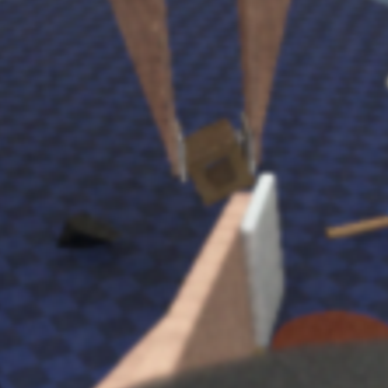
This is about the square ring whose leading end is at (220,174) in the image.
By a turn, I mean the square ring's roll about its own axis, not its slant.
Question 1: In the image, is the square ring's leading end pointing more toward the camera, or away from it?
Toward
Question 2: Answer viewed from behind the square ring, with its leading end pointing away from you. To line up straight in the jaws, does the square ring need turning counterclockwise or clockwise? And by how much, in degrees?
Counterclockwise, 20°
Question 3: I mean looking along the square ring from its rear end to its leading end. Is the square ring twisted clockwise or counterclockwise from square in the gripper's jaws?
Clockwise
